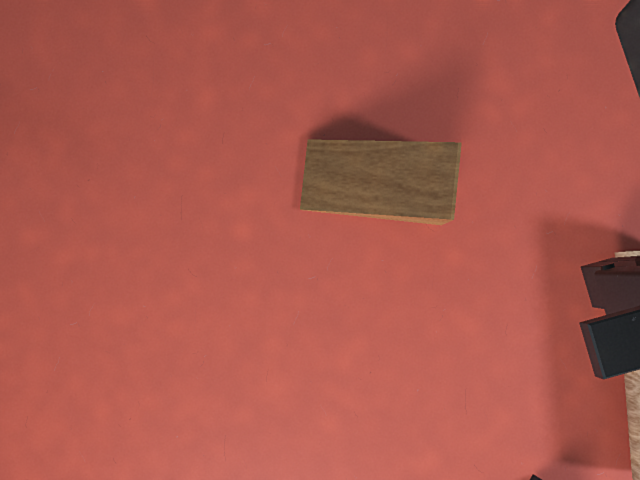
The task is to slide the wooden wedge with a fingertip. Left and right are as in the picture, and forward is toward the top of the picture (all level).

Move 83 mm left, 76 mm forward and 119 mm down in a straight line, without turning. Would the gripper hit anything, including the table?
Yes
